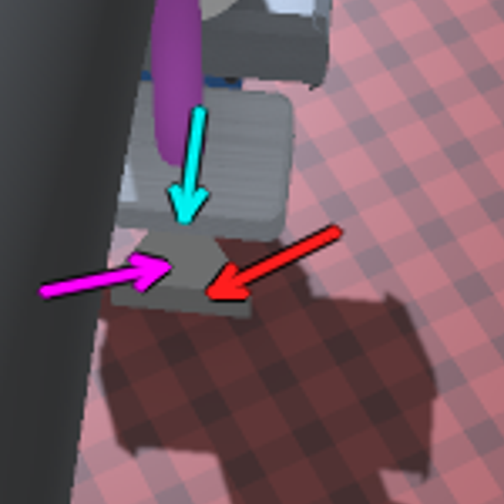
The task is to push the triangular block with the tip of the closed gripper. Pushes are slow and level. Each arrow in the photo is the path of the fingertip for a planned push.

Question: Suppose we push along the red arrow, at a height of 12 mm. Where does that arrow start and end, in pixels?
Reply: From (335, 232) to (213, 292)

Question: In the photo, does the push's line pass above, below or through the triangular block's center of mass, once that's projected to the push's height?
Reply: Below it

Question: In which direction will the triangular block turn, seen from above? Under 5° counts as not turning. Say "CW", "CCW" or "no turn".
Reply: CW
